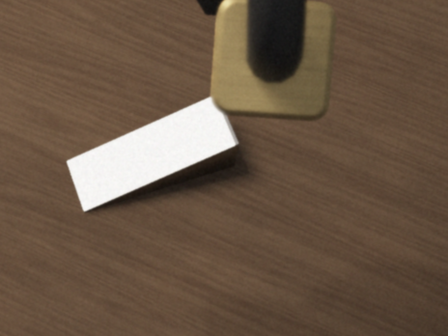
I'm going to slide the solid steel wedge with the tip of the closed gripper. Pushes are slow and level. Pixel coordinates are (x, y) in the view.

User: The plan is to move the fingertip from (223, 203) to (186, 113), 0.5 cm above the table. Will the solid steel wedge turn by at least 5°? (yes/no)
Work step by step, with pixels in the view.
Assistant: In the view, it goes mostly up.
The center of mass is at (171, 151).
The push's line passes right of the center of mass.
Pushing up, right of the center of mass, turns it counterclockwise.
Answer: yes
